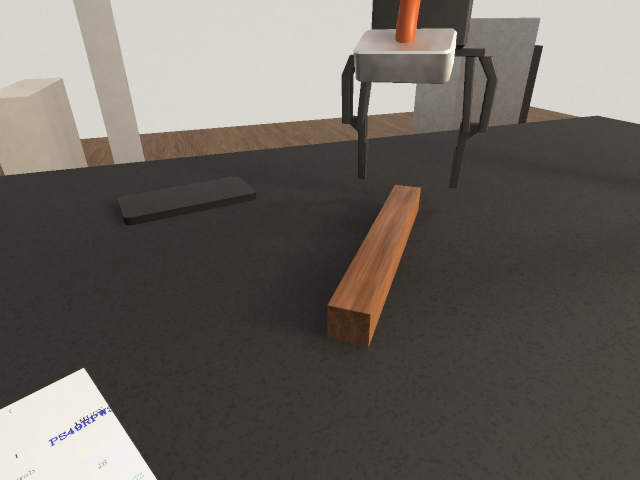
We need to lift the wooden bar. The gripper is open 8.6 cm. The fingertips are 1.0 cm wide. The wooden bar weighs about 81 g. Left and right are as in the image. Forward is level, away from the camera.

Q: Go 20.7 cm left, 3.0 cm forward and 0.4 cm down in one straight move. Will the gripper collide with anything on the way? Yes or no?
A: Yes
